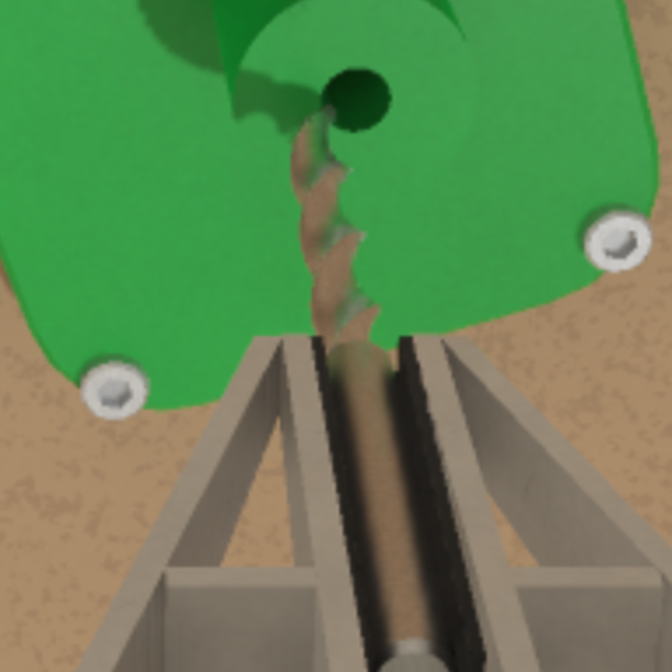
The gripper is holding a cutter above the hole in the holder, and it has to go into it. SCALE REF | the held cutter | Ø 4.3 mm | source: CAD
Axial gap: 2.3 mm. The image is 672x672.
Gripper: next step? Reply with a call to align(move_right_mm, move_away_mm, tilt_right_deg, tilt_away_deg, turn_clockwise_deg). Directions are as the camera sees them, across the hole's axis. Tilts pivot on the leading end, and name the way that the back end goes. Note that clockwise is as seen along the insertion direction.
align(3.6, 0.0, 2, 5, 0)

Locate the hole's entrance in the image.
[355, 100]

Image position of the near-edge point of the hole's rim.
[347, 69]

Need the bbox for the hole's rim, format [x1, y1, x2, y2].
[320, 67, 391, 132]

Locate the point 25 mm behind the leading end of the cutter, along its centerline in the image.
[339, 277]

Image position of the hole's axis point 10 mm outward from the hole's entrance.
[374, 162]

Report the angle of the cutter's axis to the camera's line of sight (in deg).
22.4

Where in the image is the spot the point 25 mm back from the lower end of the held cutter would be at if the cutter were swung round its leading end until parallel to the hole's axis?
[357, 302]

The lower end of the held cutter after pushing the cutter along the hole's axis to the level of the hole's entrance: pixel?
[308, 113]
